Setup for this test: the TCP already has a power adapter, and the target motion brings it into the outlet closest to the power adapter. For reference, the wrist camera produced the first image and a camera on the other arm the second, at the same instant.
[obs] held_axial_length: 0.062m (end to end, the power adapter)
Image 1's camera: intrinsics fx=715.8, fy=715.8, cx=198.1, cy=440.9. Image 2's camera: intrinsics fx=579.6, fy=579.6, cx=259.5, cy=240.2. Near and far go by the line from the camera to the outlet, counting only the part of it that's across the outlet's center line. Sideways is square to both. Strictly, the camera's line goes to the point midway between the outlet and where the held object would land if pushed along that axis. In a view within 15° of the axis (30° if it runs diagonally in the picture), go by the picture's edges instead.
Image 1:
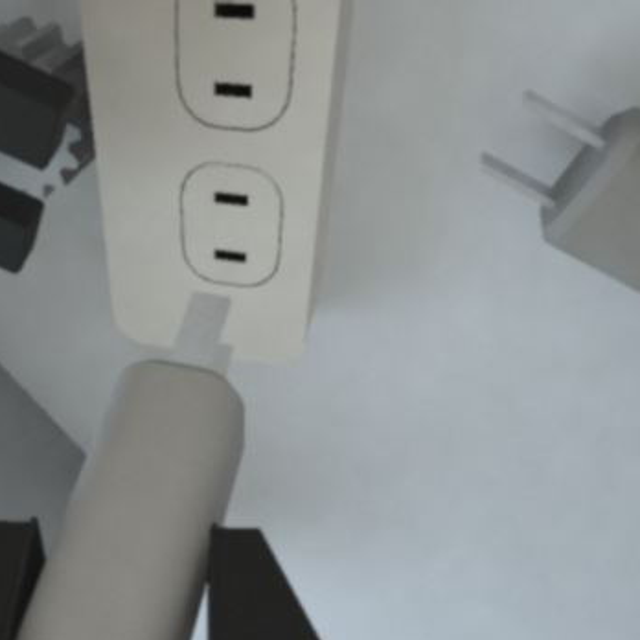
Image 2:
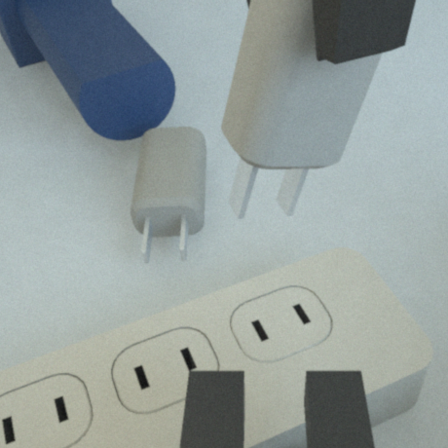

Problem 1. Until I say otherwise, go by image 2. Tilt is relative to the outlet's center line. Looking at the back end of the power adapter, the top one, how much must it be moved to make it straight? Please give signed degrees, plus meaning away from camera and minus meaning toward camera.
-7.7°
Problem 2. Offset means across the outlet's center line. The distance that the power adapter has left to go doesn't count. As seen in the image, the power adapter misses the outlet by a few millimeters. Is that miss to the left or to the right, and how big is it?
To the left, 5 mm
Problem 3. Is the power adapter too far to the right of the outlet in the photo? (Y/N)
N
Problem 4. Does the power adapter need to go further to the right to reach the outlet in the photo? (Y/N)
Y
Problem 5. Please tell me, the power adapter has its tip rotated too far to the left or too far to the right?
Too far to the left.
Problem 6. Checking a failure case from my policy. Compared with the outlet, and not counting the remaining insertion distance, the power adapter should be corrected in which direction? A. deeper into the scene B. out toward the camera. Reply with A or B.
B
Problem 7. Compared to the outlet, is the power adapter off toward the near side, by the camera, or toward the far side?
Toward the far side, 6 mm.
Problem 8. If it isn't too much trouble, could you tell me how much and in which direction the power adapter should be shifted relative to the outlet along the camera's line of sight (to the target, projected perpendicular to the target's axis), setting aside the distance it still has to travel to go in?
6 mm toward the camera
